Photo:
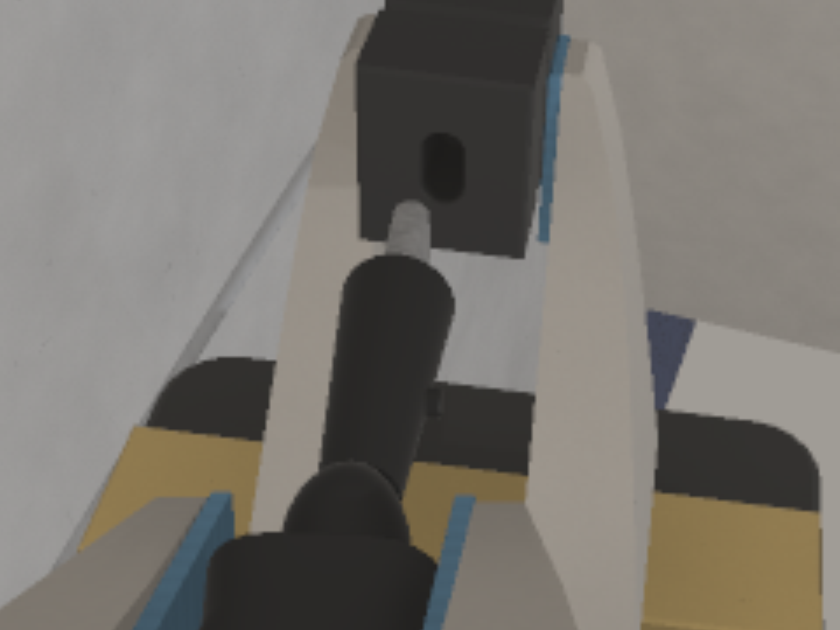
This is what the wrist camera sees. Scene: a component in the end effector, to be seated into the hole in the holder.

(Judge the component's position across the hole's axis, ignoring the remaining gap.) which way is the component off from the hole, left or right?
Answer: left
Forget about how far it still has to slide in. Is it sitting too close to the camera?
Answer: Yes
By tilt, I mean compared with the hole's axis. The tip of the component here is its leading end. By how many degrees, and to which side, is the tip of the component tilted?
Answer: 4° to the left
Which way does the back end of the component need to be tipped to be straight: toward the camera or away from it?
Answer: The back end needs to be tipped away from the camera.
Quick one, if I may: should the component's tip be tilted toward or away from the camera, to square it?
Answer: Toward
